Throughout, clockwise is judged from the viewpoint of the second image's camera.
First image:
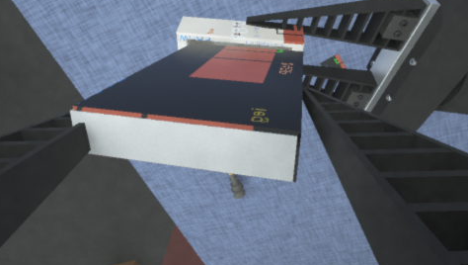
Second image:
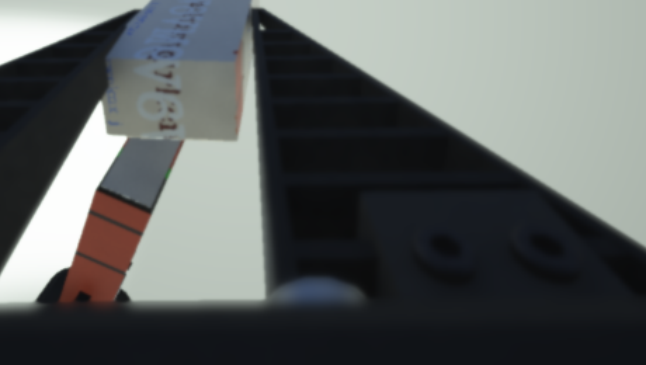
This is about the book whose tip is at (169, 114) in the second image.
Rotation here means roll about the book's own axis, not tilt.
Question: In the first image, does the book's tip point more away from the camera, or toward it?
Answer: away

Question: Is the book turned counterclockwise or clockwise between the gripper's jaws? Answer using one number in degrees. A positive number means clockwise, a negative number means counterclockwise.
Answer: -4

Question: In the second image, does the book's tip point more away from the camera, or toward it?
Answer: toward

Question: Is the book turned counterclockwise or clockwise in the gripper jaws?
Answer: counterclockwise
